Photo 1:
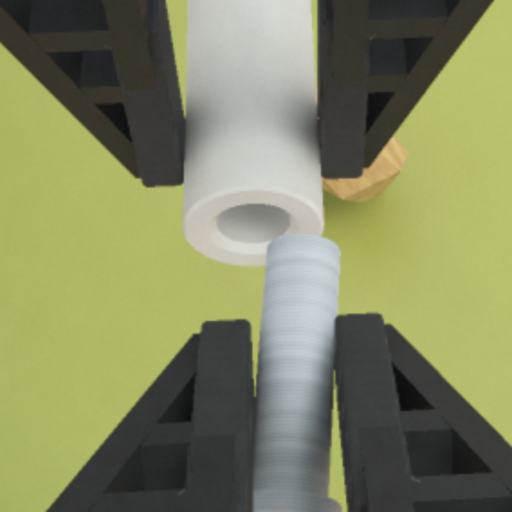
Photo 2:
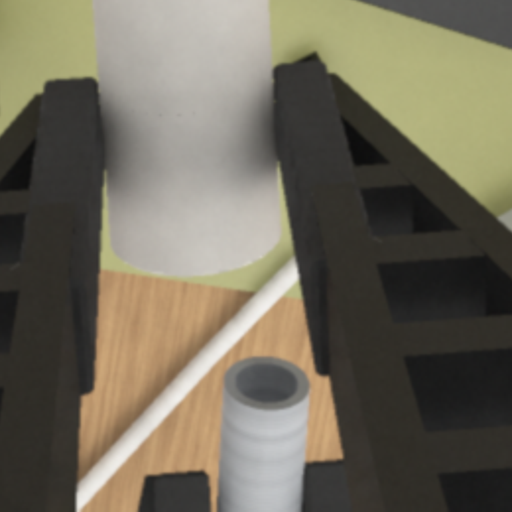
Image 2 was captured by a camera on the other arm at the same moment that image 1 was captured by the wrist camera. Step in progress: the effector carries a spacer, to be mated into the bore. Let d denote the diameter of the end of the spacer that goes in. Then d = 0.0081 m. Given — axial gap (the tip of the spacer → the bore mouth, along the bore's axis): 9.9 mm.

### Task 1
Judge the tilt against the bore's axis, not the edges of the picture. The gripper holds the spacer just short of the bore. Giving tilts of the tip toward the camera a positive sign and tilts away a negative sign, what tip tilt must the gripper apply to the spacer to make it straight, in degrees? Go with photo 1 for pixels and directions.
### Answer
-6.1°

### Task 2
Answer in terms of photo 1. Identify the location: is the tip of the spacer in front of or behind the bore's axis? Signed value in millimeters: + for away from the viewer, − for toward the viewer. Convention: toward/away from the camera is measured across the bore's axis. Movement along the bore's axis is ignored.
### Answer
-10.2

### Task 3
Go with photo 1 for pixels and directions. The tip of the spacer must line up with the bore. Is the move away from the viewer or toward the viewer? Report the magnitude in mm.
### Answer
10.2 mm away

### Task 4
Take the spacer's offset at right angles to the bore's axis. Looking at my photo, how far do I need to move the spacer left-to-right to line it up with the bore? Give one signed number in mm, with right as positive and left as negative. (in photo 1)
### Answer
-5.6 mm

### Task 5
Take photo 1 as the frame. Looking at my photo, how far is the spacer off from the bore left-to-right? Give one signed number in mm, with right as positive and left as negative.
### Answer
+5.6 mm
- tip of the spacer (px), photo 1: [303, 251]
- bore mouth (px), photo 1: [253, 229]
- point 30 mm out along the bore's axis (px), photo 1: [258, 469]
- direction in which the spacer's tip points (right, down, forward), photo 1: [0.04, -0.82, 0.58]
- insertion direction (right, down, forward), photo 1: [-0.06, -0.75, 0.66]
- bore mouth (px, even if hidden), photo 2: [196, 238]
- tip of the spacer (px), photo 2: [266, 382]
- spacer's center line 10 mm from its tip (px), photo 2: [260, 474]
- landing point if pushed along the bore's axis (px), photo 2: [260, 282]
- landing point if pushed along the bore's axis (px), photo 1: [299, 177]

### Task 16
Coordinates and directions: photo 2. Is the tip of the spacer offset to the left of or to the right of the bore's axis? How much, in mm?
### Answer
5.9 mm right

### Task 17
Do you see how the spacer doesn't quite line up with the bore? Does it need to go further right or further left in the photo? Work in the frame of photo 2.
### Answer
It needs to go further left.
